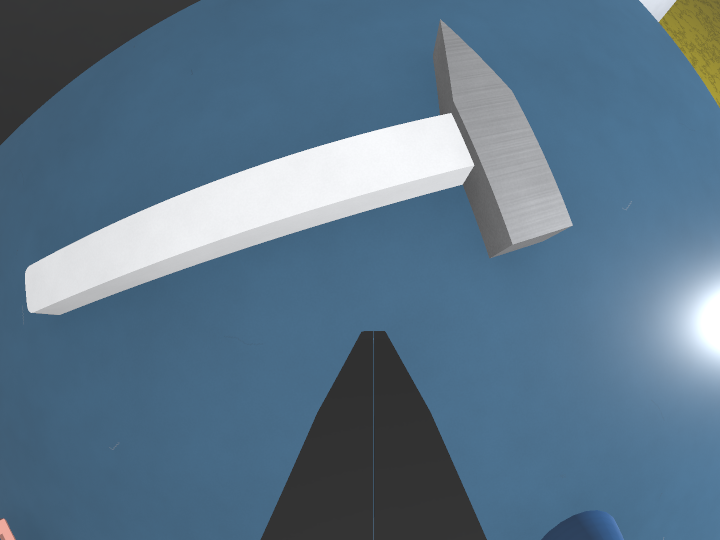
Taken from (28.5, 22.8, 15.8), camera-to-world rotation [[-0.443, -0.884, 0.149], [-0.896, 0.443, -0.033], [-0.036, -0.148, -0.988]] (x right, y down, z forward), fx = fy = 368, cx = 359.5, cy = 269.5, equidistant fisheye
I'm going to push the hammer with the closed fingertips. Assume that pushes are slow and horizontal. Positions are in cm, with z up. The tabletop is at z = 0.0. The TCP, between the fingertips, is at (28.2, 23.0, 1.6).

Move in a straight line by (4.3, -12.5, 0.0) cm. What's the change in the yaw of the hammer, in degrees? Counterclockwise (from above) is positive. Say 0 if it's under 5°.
57

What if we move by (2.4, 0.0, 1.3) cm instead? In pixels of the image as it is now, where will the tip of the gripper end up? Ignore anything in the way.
(342, 273)

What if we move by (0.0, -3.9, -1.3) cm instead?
(454, 291)

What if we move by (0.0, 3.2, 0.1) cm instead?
(299, 369)

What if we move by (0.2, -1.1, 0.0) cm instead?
(396, 315)

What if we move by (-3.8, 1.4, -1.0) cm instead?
(383, 428)

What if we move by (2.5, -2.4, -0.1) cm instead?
(398, 249)
